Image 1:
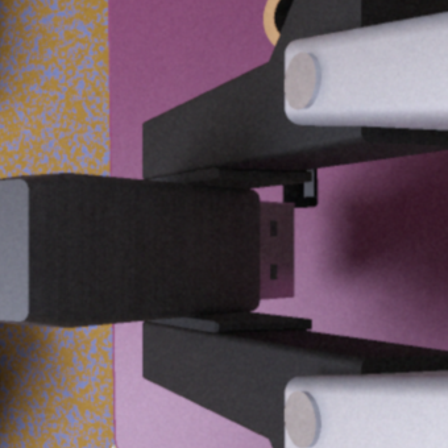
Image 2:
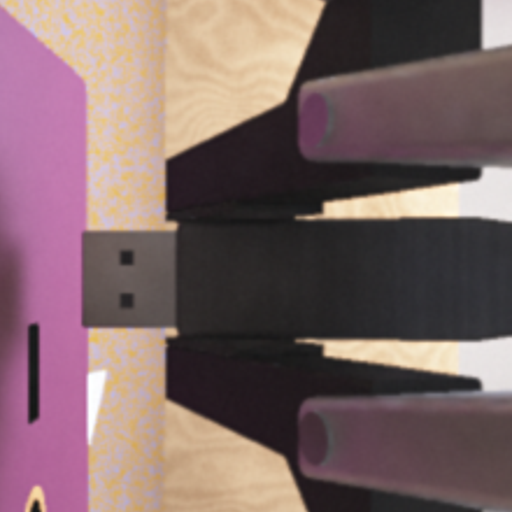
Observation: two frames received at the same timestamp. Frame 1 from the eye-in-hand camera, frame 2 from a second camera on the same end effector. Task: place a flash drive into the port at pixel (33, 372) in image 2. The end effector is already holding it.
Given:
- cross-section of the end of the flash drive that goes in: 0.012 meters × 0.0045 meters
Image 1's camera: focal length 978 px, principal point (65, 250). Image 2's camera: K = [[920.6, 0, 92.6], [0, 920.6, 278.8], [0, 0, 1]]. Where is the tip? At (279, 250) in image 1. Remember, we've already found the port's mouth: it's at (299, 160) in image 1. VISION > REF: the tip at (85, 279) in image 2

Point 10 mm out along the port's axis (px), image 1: (262, 155)
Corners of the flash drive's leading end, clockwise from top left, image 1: (264, 204), (295, 203), (295, 297), (264, 296)
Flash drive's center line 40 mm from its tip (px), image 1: (80, 250)
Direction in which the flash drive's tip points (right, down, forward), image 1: [0.65, 0.00, 0.76]
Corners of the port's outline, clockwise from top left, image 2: (27, 324), (39, 322), (39, 418), (28, 425)
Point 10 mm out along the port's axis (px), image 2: (110, 374)
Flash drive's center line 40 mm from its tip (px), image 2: (419, 279)
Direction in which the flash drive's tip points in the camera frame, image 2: [-0.98, 0.00, 0.21]
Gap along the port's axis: 0.0070 m
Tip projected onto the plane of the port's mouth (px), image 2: (31, 279)
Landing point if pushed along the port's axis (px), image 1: (305, 250)

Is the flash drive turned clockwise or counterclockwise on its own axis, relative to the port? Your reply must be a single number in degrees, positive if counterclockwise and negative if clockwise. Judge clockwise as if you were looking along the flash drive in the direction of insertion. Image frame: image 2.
-1

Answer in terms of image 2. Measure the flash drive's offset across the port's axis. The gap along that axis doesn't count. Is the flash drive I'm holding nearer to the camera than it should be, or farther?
It's nearer than it should be.

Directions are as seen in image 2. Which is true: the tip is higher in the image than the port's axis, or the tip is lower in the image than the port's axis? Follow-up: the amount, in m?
Higher, 0.0120 m

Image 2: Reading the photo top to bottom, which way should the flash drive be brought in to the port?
Toward the bottom
